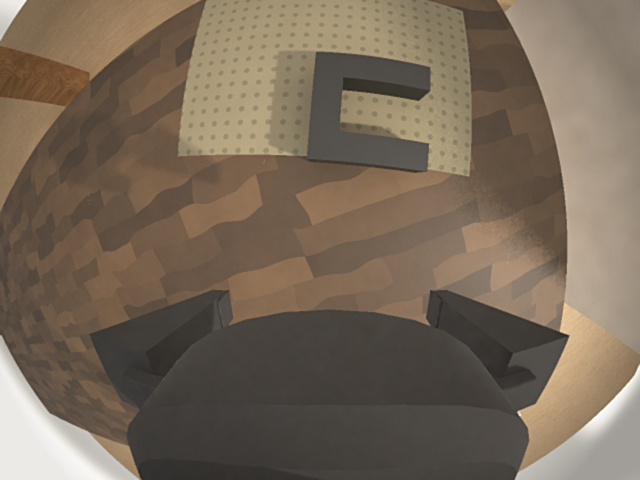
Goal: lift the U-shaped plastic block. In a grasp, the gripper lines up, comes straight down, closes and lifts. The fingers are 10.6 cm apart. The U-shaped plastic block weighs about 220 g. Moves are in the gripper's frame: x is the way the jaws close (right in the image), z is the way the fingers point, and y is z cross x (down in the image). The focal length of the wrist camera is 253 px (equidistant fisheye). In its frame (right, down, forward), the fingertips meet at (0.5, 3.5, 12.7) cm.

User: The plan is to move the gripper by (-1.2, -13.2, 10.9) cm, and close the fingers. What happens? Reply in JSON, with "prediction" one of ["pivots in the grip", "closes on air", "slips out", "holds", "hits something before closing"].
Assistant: {"prediction": "holds"}

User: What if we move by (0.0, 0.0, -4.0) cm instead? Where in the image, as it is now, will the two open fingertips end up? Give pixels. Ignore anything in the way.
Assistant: (199, 346) and (459, 347)

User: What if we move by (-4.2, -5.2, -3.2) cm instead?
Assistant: (115, 220) and (361, 212)
